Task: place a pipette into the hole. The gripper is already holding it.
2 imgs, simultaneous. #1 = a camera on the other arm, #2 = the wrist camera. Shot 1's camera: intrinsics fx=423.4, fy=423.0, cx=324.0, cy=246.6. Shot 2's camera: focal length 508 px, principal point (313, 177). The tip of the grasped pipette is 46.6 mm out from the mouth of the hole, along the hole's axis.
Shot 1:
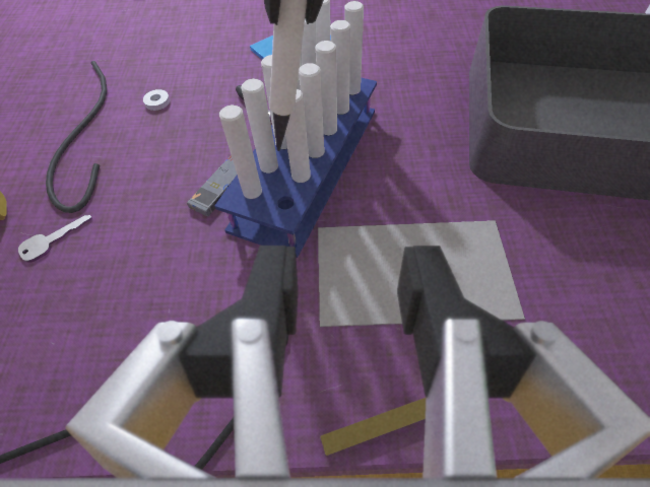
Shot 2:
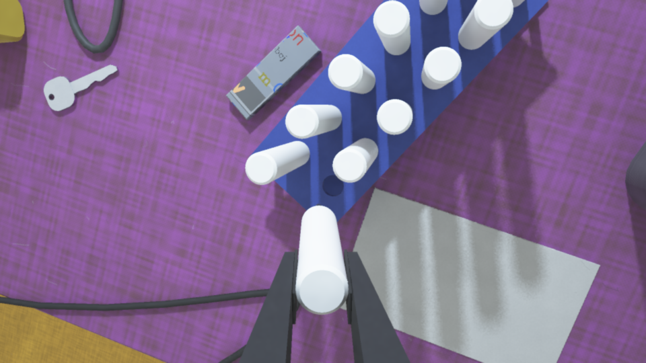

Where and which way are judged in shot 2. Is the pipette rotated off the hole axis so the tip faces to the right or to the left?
left
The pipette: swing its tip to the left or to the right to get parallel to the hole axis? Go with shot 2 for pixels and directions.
right
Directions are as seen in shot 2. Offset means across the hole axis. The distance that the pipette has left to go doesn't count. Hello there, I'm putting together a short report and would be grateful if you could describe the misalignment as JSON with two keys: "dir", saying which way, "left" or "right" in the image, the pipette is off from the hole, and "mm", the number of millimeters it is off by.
{"dir": "right", "mm": 1}
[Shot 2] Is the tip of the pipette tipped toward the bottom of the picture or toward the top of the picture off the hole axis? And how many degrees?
up, 1°
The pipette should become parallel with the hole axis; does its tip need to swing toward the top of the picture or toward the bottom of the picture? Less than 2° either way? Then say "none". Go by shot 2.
none
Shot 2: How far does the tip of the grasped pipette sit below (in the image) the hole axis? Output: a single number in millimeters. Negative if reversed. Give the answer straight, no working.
1
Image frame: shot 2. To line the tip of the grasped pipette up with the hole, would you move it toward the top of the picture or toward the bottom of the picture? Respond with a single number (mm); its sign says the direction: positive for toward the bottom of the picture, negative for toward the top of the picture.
-1
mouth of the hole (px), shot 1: (285, 202)
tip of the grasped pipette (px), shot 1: (278, 149)
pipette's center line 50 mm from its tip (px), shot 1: (285, 65)
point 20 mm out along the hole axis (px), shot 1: (281, 181)
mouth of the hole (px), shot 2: (332, 185)
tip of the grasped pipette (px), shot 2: (318, 205)
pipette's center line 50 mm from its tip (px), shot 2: (319, 240)
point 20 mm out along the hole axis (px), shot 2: (326, 192)
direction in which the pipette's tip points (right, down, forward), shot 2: [0.00, -0.16, 0.99]
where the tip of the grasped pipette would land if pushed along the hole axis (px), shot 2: (335, 188)
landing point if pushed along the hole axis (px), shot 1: (287, 203)
